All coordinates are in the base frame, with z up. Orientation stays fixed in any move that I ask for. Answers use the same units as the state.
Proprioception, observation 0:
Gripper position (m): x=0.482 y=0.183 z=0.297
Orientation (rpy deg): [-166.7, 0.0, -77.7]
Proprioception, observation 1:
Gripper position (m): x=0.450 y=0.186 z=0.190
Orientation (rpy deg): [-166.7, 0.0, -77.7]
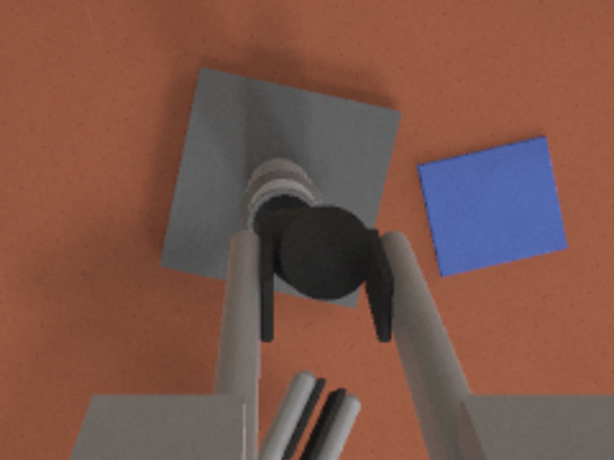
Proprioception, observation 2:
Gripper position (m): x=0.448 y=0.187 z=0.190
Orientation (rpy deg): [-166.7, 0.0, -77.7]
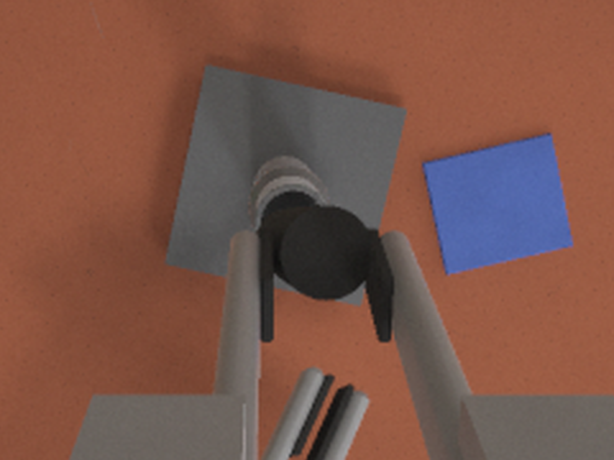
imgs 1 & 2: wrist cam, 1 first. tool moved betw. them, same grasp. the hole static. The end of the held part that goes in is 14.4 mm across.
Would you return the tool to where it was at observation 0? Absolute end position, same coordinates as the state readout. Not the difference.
x=0.482 y=0.183 z=0.297
